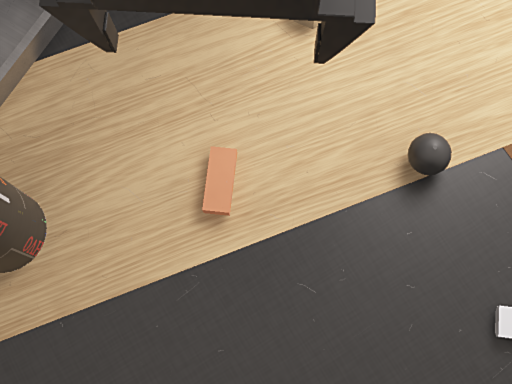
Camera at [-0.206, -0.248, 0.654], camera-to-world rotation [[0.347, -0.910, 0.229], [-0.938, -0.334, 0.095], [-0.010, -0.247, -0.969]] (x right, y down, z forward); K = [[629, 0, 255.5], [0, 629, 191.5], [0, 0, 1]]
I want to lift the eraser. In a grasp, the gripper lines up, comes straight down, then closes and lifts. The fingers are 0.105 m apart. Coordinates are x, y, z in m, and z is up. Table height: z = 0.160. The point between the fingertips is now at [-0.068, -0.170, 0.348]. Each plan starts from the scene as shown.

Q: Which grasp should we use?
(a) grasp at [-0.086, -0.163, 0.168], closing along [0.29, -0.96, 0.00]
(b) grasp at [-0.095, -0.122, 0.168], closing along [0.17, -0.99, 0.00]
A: (a)
